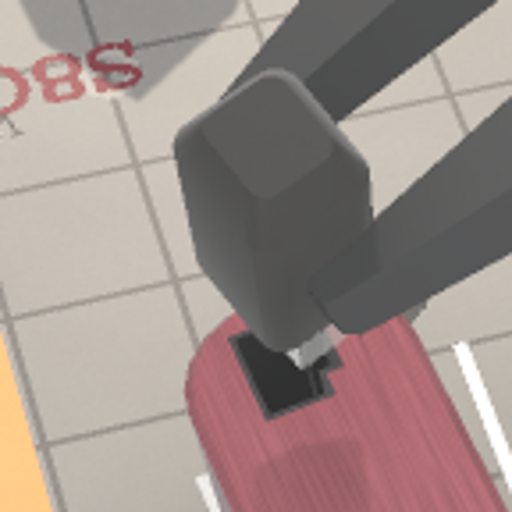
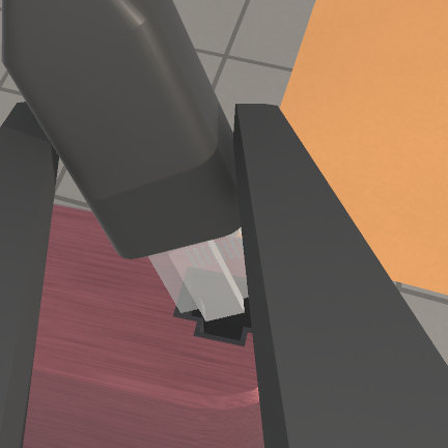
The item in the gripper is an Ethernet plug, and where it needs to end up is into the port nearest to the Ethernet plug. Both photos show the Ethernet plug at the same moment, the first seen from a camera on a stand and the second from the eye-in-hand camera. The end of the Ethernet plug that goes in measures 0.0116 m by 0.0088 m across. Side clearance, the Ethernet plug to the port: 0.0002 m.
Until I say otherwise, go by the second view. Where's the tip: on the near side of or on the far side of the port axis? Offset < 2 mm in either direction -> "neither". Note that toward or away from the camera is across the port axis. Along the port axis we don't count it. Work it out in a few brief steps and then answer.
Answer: The second view: tip at (223, 283), port at (228, 300)
The first view: tip at (293, 314), port at (281, 365)
Let g be the gap along the axis, d the offset away from the second view's camera, and s the offset to the right in the second view
s ≈ -0.7 mm
In the second view it looks 2.1 mm out along the axis: 0.57 g + 0.82 d = 2.1
In the first view it looks 5.1 mm out along the axis: 0.63 g - 0.24 d + 0.74 s = 5.1
Solving: g = 7.8 mm, d = -2.9 mm
Answer: Near side
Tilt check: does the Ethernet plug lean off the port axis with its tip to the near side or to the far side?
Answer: Near side
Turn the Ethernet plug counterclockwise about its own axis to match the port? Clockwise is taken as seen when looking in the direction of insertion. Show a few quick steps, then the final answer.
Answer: Across its tip, its midline runs from (181, 293) to (267, 273)
Matched to the port, that would run from (182, 284) to (266, 282)
So it's rolled about 15° counterclockwise
Answer: No
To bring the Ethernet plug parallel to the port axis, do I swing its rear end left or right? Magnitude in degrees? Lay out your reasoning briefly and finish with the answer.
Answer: Tip at (223, 283)
30 mm back along its center line: (134, 113)
If it were straight, that would be at (226, 117)
The difference has a component of 93.4 px left
At about 9.17 px/mm, that's 93.4 / 9.17 = 10.2 mm
Its rear end leans asin(10.2 / 30) = 20° that way, so its tip points right
Answer: Right, 20°
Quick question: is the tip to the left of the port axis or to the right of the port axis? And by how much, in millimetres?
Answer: Left, 0.7 mm
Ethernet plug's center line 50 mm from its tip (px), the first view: (268, 140)
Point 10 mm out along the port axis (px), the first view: (265, 310)
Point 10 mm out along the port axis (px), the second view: (229, 255)
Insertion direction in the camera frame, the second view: [0.06, 0.75, 0.66]
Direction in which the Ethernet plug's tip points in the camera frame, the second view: [0.39, 0.75, 0.53]
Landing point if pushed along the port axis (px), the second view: (223, 318)
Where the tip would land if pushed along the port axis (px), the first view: (305, 357)
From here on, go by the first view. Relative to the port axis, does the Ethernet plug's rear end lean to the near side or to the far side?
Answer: Near side
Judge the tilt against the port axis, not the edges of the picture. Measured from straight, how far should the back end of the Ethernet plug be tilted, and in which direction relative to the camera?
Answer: 20°, away from the camera
